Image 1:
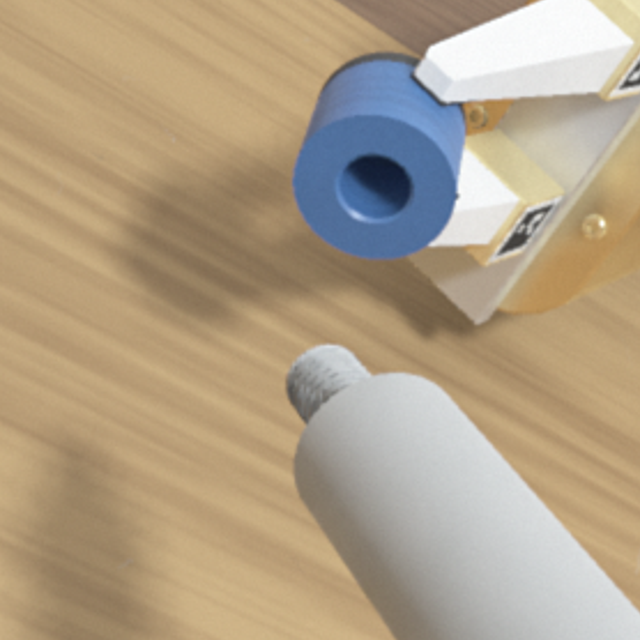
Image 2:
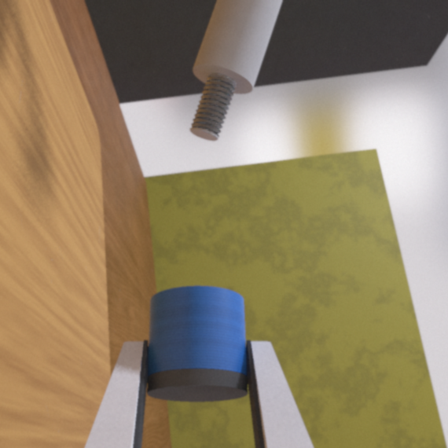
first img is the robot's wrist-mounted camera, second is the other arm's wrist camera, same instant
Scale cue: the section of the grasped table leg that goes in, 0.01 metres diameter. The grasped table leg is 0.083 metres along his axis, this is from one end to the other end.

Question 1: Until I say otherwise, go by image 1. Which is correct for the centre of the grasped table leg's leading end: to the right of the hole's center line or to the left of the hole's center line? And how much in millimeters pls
0.7 mm left
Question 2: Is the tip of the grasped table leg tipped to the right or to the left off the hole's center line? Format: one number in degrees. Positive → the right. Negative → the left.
-25
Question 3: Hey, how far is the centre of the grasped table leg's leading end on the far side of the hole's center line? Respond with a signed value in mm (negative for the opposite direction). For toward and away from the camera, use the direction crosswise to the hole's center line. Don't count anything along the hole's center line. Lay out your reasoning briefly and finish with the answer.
Image 1: tip at [322, 378], hole at [374, 189]
Image 2: tip at [203, 135], hole at [196, 301]
Let g be the gap along the axis, d the offset away from image 1's camera, and s the offset to the right in image 1
s ≈ -0.7 mm
In image 1 it looks 24.3 mm out along the axis: 0.48 g + 0.88 d = 24.3
In image 2 it looks 52.6 mm out along the axis: 0.95 g + 0.1 d + 0.3 s = 52.6
Solving: g = 55.9 mm, d = -2.9 mm
Answer: -2.9
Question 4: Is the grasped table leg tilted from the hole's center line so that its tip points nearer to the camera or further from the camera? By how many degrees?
13° further
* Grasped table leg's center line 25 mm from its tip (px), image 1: [398, 477]
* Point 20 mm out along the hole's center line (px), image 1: [358, 253]
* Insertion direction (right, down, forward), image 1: [-0.02, -0.55, 0.84]
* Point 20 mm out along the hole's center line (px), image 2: [196, 234]
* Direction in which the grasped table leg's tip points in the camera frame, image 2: [-0.32, 0.94, -0.08]
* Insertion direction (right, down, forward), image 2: [0.00, 0.90, -0.44]
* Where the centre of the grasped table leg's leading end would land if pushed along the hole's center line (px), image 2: [205, 303]
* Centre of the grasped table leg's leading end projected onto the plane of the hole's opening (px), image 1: [374, 172]
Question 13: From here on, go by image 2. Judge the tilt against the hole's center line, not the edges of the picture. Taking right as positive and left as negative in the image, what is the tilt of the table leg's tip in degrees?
-19°
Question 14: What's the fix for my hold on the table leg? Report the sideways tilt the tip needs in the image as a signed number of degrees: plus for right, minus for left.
19°
